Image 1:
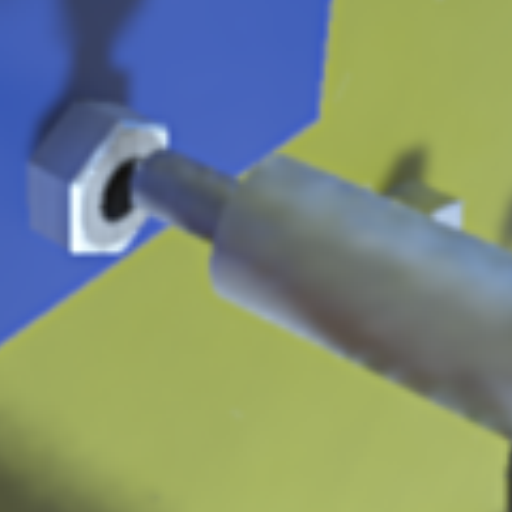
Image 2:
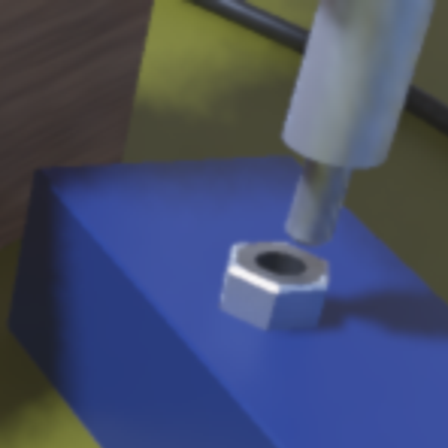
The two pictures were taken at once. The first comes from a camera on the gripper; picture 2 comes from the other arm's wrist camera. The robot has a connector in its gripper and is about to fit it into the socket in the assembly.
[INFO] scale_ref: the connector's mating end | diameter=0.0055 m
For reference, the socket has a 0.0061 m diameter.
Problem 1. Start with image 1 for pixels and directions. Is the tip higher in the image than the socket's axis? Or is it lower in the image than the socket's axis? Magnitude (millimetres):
higher, 1.9 mm
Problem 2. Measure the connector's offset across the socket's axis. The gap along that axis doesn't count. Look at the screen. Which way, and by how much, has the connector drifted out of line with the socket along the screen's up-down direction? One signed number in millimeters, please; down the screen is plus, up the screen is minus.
-1.9 mm
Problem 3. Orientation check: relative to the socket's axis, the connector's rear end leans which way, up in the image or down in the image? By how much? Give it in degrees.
up, 1°
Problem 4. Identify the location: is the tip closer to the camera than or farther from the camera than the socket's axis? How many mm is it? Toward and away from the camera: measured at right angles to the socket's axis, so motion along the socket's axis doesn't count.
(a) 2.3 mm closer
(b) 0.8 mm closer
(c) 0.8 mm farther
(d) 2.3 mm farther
a
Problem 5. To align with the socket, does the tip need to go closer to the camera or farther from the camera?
farther
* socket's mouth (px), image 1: (123, 189)
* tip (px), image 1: (146, 174)
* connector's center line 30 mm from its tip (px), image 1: (477, 329)
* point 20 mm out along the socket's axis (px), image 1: (324, 292)
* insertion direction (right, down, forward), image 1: [-0.82, -0.38, 0.43]
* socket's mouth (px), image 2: (280, 264)
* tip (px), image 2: (306, 239)
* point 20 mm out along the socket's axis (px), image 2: (326, 90)
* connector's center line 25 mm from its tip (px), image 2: (373, 16)
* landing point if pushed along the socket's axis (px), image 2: (301, 261)
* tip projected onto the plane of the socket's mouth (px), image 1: (121, 162)
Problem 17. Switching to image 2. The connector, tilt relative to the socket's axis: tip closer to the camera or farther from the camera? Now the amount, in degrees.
closer, 1°
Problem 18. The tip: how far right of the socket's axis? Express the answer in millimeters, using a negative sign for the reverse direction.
+2.2
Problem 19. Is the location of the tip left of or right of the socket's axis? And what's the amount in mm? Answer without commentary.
right, 2.2 mm
